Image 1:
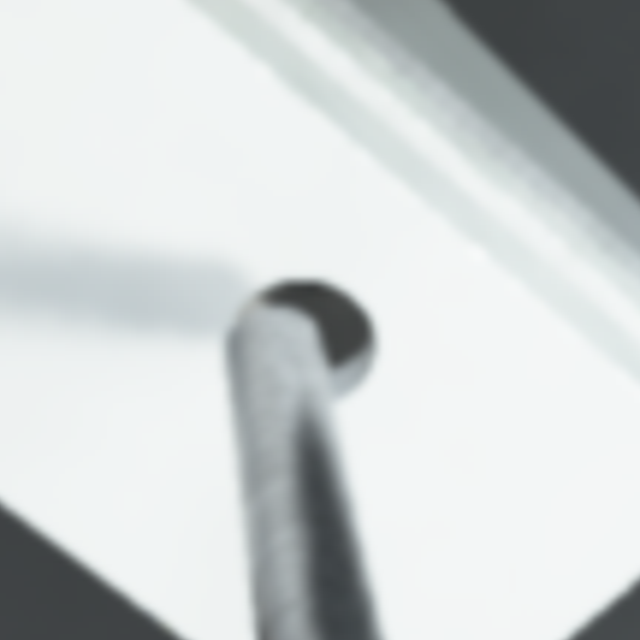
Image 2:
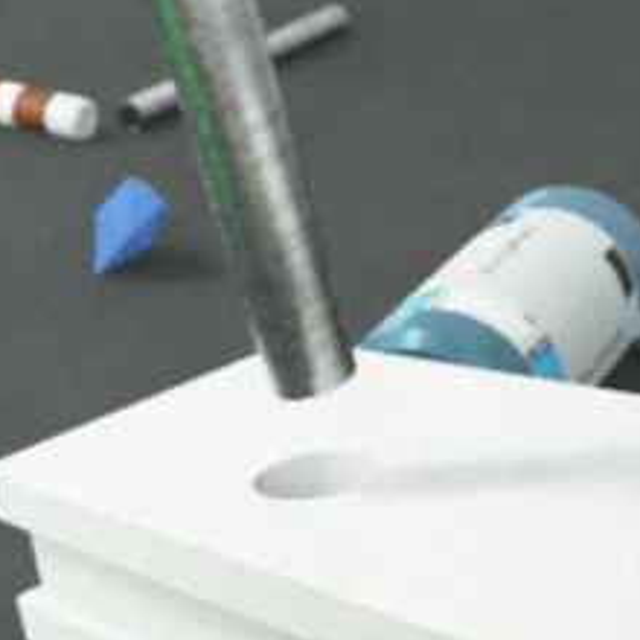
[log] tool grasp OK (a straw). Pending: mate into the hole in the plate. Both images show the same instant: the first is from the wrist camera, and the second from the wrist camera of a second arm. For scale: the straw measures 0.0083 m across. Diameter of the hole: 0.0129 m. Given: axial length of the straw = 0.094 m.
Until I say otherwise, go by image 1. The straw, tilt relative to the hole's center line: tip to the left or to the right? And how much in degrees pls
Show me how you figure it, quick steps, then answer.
Tip at (272, 354)
30 mm back along its center line: (298, 507)
If it were straight, that would be at (249, 559)
The difference has a component of 43.3 px to the right
At about 14.24 px/mm, that's 43.3 / 14.24 = 3.0 mm
Its back end leans asin(3.0 / 30) = 6° that way, so its tip points to the left
Final answer: 6 degrees left
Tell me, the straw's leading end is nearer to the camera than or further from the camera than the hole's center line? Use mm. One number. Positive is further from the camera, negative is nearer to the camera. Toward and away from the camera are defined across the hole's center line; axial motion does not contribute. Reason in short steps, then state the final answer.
Image 1: tip at (272, 354), hole at (303, 344)
Image 2: tip at (314, 378), hole at (315, 474)
Let g be the gap along the axis, d the offset away from image 1's camera, and s the offset to the right in image 1
s ≈ -2.5 mm
In image 1 it looks 1.1 mm out along the axis: 0.48 g + 0.88 d + 0.01 s = 1.1
In image 2 it looks 8.7 mm out along the axis: 0.93 g + 0.35 d + 0.09 s = 8.7
Solving: g = 11.5 mm, d = -5.0 mm
Final answer: -5.0
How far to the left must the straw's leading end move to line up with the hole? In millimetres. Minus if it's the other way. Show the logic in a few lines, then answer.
Tip at (272, 354), hole at (303, 344)
Gap along the axis ≈ 11.4 mm
Pushed straight in, it lands at (279, 290)
Its miss has a component of 29.2 px to the left
Scale that way ≈ 11.72 px/mm
Offset = 29.2 / 11.72 = 2.5 mm
Final answer: -2.5
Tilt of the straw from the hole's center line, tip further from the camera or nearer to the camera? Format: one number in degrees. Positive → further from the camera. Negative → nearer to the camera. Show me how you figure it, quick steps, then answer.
Tip at (272, 354)
30 mm back along its center line: (298, 507)
If it were straight, that would be at (249, 559)
The difference has a component of 52.2 px nearer to the camera
At about 11.99 px/mm, that's 52.2 / 11.99 = 4.4 mm
Its back end leans asin(4.4 / 30) = 8° that way, so its tip points further from the camera
Final answer: +8
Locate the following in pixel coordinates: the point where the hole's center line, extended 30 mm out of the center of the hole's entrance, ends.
(286, 533)
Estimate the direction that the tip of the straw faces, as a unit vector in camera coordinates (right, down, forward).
[-0.13, -0.34, 0.93]
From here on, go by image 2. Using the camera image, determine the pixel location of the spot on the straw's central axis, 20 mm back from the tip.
(252, 170)
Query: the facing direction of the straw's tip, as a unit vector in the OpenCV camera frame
[0.33, 0.78, 0.53]
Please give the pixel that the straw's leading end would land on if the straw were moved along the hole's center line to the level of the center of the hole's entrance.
(330, 492)
